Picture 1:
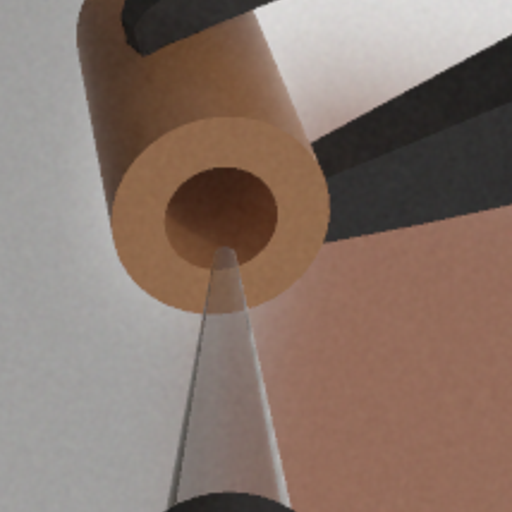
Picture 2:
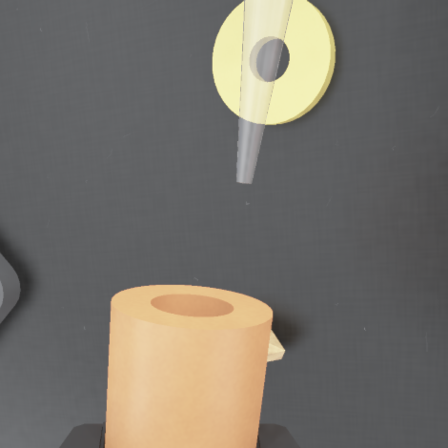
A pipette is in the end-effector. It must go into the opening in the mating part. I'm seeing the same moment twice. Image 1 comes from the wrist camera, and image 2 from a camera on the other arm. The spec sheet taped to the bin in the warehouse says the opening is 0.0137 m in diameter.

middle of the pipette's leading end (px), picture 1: (224, 256)
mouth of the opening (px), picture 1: (221, 219)
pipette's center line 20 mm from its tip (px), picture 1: (226, 354)
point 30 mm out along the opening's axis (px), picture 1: (261, 353)
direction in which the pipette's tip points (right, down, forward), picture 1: [0.00, -0.59, 0.81]
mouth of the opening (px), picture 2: (192, 304)
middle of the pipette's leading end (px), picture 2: (243, 183)
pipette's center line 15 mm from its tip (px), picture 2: (257, 80)
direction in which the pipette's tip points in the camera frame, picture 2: [-0.12, 0.97, 0.21]
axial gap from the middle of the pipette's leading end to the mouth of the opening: 19.7 mm
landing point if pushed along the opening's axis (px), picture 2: (231, 306)
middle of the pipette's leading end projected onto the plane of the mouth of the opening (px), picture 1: (200, 174)
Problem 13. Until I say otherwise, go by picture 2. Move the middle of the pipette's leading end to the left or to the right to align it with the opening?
left
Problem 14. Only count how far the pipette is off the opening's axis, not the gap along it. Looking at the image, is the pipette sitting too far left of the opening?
No
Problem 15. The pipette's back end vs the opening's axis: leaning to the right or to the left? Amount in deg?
2° right
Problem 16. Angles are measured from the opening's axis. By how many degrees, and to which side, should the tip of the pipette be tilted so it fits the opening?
2° to the right
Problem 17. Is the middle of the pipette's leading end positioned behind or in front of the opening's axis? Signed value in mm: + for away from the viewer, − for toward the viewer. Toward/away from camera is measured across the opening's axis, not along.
1.4
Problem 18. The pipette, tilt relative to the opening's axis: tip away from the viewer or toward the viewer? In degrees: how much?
8° toward
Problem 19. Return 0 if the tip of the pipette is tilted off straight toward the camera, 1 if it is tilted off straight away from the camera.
0
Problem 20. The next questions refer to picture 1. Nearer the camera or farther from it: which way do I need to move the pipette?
Farther from it.
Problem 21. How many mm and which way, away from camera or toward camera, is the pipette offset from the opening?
6.5 mm toward the camera.
